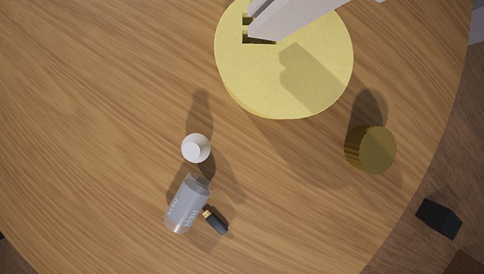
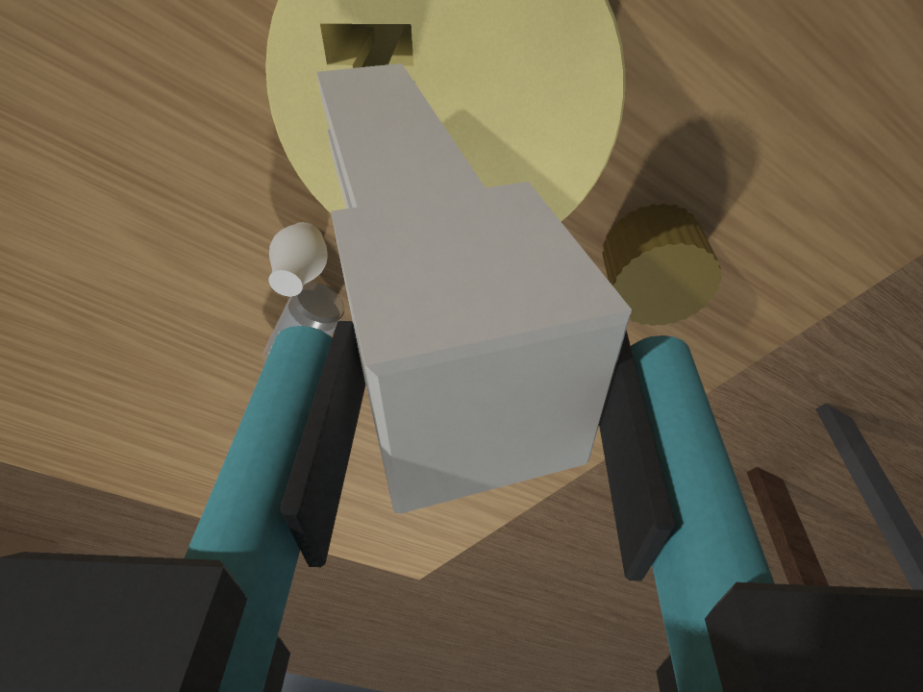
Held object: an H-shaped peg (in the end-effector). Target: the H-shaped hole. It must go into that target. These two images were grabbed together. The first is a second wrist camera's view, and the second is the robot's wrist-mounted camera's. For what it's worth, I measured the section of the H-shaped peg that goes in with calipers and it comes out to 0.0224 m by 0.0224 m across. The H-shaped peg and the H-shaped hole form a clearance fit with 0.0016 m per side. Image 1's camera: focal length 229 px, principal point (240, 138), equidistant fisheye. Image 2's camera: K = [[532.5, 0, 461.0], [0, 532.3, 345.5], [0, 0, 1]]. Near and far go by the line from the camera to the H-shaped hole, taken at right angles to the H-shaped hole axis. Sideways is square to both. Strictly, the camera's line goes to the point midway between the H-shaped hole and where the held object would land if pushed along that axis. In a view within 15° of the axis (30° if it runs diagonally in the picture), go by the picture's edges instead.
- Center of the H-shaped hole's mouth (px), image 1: (259, 28)
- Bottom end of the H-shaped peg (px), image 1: (262, 24)
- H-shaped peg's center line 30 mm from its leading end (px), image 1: (285, 5)
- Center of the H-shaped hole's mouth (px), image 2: (371, 73)
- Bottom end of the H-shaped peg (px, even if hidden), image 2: (365, 110)
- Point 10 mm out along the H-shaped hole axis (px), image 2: (365, 85)
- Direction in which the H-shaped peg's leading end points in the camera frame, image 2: [-0.28, -0.67, 0.69]
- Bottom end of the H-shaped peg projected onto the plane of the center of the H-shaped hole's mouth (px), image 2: (374, 88)
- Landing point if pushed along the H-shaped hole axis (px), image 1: (260, 33)
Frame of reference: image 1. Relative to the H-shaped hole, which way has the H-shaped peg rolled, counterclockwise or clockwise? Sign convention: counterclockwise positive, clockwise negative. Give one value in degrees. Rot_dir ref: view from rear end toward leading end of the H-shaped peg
0
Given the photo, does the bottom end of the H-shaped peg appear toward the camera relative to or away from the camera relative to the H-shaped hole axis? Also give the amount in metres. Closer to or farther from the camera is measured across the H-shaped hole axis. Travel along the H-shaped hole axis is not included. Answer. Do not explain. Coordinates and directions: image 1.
Toward, 0.004 m
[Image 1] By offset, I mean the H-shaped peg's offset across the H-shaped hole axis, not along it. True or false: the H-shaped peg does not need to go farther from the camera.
False
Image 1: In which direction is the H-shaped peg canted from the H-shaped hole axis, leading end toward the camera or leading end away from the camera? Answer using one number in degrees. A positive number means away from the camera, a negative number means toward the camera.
-6
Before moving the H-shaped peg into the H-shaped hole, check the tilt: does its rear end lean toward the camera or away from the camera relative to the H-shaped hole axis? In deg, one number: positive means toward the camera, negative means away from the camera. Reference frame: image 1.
-6
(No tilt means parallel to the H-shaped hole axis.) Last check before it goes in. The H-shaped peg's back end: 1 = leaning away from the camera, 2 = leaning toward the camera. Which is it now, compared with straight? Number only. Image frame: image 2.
2
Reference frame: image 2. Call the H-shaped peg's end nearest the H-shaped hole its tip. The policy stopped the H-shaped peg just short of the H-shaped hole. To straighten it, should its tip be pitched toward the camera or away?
Its tip should be pitched toward the camera.
